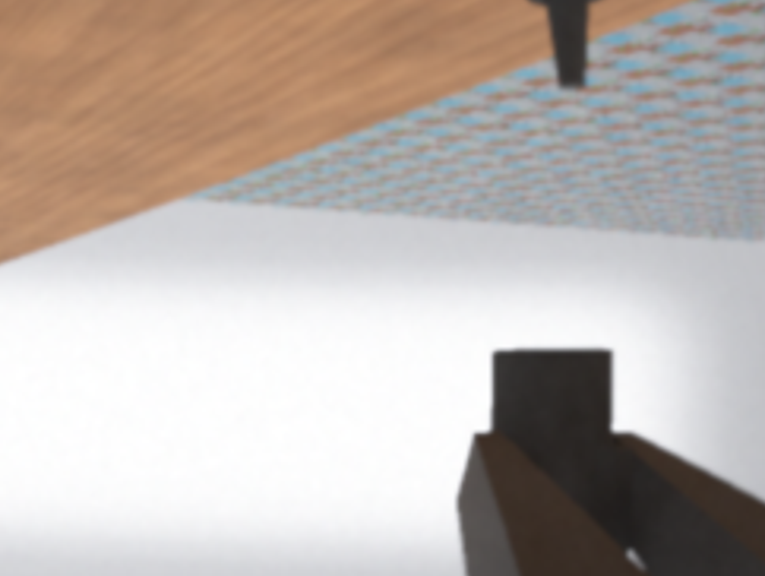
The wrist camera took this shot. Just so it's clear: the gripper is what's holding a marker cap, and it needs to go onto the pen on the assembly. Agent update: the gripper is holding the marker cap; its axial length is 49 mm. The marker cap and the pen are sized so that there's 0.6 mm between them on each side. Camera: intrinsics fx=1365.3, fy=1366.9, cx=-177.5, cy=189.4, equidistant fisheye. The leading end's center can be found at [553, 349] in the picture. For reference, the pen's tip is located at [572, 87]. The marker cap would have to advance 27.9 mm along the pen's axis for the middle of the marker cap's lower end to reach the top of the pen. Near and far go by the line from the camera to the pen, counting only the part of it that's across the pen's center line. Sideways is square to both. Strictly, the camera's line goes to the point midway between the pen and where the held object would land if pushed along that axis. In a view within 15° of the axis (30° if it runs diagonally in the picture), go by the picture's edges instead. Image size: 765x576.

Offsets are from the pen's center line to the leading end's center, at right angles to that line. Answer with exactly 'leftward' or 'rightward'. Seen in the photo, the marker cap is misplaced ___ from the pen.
leftward

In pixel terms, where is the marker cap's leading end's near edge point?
[552, 346]

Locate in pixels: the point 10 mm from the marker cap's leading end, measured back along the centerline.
[550, 445]

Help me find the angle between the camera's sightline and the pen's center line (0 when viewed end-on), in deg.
77°

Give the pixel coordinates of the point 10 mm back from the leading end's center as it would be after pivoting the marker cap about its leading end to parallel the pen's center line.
[550, 445]

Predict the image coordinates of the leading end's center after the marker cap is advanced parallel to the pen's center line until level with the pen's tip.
[548, 86]

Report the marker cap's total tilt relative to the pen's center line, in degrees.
0°
